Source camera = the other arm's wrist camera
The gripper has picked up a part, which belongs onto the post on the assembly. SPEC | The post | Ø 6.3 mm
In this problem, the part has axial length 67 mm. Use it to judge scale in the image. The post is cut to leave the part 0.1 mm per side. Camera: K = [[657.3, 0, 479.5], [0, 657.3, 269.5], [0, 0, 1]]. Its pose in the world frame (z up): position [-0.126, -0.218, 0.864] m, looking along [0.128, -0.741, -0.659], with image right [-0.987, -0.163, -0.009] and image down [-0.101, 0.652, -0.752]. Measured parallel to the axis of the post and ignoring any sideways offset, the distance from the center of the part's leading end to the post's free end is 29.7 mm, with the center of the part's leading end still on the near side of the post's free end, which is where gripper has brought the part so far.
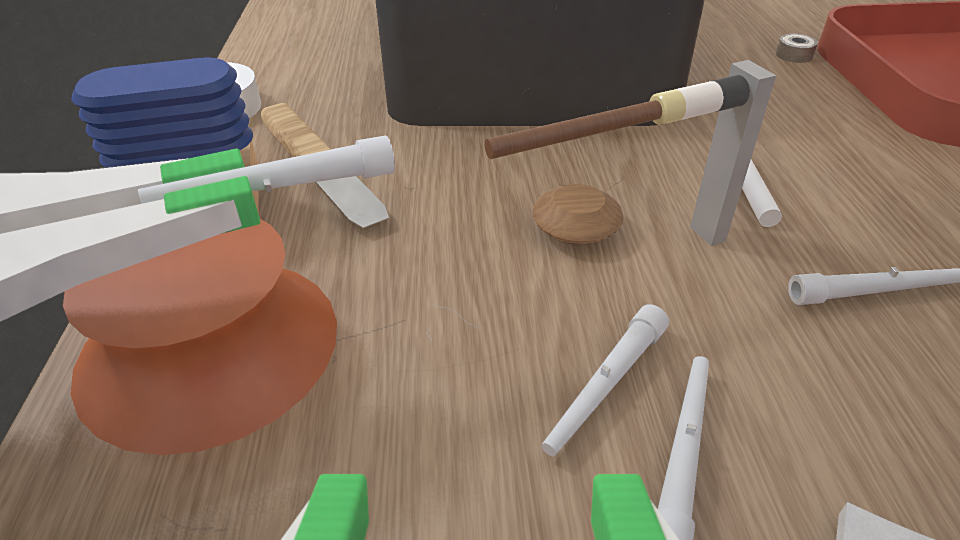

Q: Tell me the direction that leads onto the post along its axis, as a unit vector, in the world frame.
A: [-0.84, -0.54, 0.00]
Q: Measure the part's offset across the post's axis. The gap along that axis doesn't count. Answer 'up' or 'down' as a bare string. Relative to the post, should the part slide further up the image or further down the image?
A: down
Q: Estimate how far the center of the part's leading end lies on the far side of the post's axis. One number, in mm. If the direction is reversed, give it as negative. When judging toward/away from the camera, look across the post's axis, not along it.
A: 1.2
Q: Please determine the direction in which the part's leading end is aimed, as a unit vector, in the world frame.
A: [-0.85, -0.52, -0.04]
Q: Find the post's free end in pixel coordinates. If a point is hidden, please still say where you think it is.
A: [488, 149]
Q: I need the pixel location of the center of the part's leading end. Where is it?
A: [389, 154]
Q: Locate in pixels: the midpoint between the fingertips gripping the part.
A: [249, 185]
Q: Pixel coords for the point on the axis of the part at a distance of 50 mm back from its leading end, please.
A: [208, 186]
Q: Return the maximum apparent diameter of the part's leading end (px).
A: 38 px
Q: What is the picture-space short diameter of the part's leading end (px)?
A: 8 px
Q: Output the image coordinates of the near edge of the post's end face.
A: [492, 148]
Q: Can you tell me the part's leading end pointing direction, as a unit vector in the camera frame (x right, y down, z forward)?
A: [0.93, -0.22, 0.30]
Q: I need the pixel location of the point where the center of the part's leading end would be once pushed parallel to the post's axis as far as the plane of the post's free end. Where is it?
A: [483, 133]
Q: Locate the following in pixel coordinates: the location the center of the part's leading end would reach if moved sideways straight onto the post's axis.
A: [394, 171]
